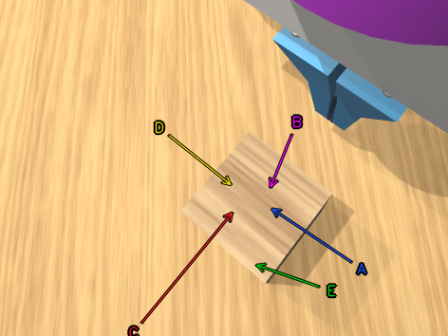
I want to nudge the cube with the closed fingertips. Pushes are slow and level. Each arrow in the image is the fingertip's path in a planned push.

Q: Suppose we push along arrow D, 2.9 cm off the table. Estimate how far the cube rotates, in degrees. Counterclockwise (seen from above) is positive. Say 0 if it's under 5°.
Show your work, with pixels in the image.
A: The push goes from (169, 135) to (230, 184).
In the image, it goes mostly right.
The center of mass is at (259, 211). Projected to the push's height, it's at (258, 207).
The push's line passes through the center of mass.
Pushing right, through the center of mass, slides it with almost no turn.
Answer: 0
